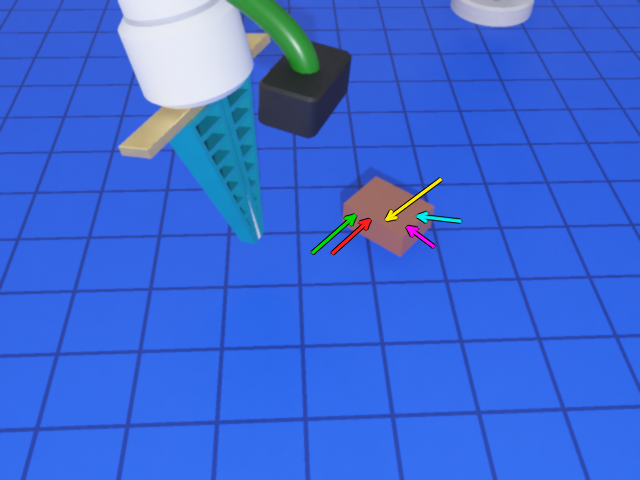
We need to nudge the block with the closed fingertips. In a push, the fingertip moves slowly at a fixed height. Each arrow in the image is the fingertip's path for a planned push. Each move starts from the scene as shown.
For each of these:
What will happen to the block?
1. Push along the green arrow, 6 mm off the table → It slides, and turns clockwise by about 20° (seen from above).
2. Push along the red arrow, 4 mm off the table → It slides, and turns clockwise by about 30° (seen from above).
